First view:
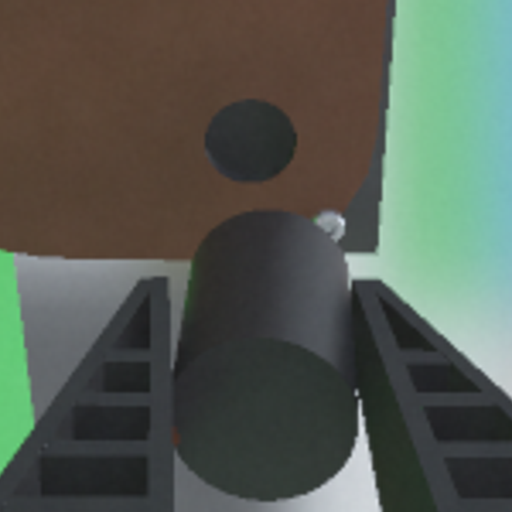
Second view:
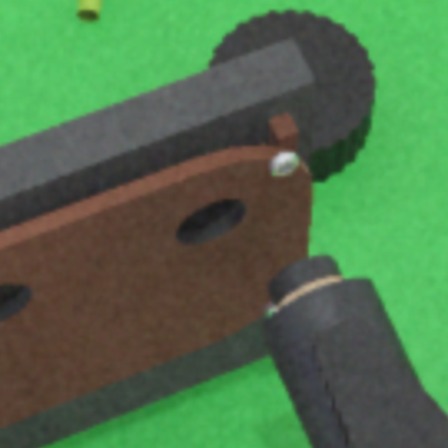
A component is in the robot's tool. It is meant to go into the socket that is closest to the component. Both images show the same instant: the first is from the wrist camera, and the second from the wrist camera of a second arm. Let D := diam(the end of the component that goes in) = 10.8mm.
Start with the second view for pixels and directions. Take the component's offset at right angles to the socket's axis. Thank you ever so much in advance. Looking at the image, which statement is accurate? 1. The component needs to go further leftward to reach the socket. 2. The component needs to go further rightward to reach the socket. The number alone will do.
1
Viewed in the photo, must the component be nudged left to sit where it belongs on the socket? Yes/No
Yes
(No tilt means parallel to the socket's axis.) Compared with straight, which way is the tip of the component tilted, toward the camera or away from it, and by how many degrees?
Toward the camera, 5°
